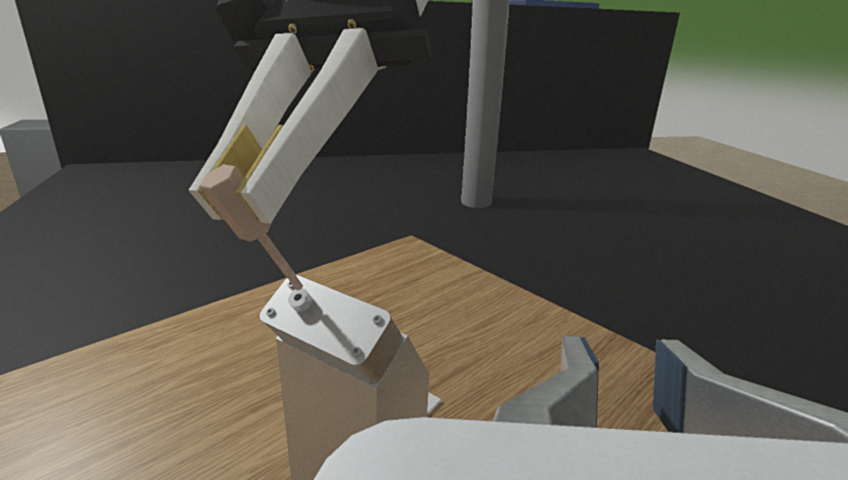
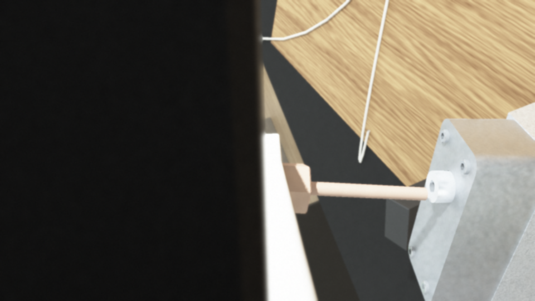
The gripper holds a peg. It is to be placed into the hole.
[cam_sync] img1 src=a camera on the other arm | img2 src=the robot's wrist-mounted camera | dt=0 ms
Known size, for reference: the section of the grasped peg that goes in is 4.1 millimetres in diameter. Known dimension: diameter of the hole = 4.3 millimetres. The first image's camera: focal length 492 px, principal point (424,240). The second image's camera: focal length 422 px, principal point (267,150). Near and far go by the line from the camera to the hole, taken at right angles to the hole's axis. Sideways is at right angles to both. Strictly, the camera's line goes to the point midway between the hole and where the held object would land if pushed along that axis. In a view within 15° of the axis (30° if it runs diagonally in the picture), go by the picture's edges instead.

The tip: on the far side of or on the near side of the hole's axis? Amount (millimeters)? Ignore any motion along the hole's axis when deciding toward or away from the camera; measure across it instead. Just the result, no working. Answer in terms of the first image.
Far side, 1 mm

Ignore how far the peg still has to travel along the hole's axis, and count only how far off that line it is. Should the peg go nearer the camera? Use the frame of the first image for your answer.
Yes

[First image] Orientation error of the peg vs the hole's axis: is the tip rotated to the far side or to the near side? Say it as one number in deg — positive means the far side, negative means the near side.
-8
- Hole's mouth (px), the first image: (297,297)
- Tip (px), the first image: (299,287)
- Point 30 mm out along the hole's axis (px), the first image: (267,260)
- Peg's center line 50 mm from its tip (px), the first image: (242,209)
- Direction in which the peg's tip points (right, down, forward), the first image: [0.30, 0.70, 0.65]
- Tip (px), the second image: (424,194)
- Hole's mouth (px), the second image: (432,186)
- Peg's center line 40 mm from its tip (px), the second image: (301,187)
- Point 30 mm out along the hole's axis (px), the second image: (339,186)
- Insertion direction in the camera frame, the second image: [1.00, 0.01, 0.00]
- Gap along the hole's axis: 3 mm
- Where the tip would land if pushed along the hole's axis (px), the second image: (435,194)
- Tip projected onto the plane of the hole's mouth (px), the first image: (302,291)
